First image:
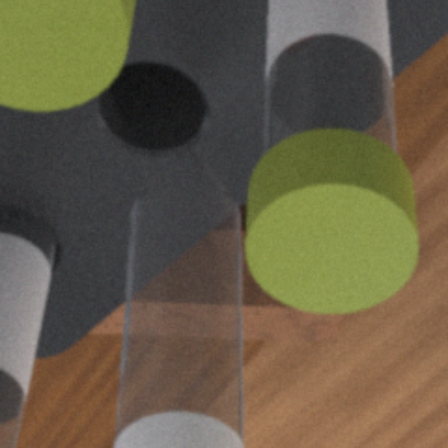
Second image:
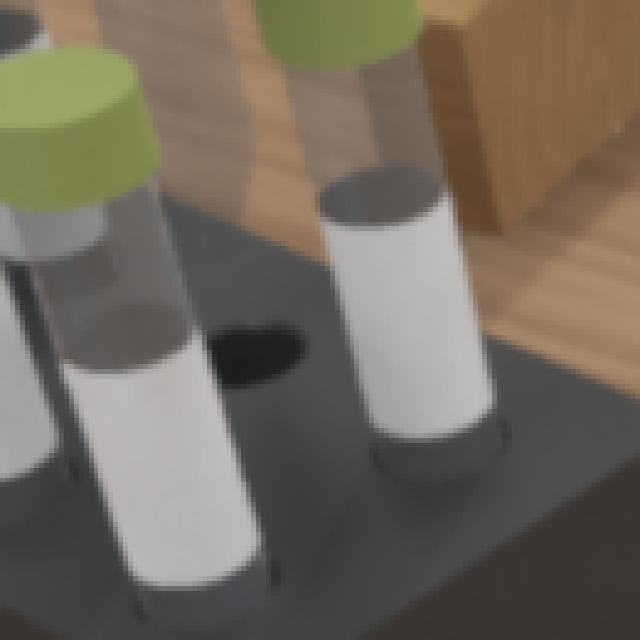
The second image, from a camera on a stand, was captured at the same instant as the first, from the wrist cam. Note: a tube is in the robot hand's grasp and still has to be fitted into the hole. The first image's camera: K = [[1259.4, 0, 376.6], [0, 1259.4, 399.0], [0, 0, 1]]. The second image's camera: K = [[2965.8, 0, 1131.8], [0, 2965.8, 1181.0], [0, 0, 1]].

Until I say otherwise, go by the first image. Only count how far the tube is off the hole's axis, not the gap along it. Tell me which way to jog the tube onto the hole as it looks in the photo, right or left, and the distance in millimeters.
Left, 5 millimeters
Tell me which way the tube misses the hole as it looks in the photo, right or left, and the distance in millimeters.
Right, 5 millimeters
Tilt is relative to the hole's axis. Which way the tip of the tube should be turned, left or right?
It should be turned to the right.
